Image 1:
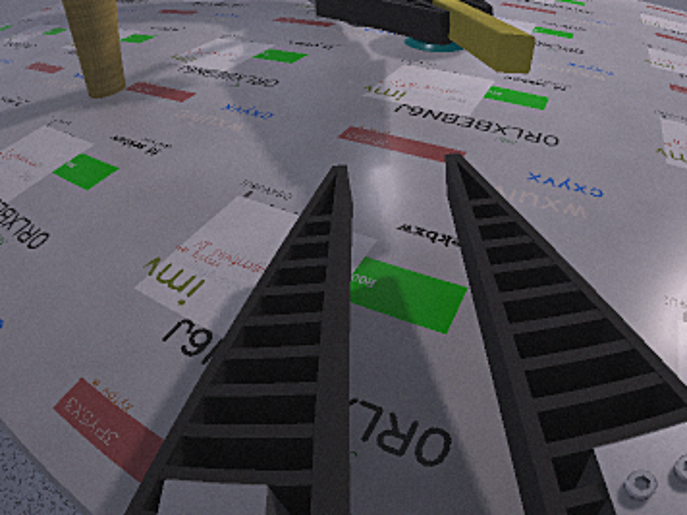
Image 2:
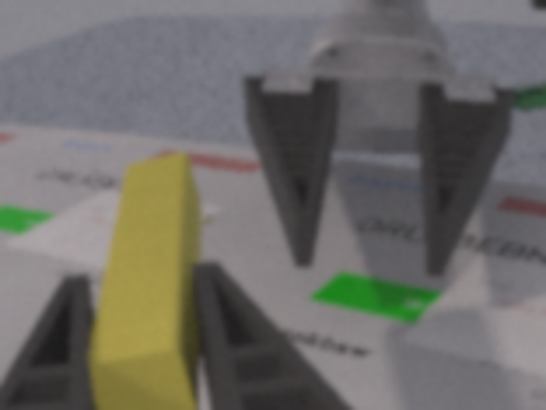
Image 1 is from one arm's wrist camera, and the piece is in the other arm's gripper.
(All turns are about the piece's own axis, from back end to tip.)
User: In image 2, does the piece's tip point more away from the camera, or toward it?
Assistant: away

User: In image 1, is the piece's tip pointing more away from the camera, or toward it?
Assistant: toward

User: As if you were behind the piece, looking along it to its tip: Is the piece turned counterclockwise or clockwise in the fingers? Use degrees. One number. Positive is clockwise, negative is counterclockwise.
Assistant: -10

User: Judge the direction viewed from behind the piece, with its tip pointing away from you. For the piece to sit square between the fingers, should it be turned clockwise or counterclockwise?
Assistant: clockwise

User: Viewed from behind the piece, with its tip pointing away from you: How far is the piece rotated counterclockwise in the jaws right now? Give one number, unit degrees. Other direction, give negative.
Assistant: 10
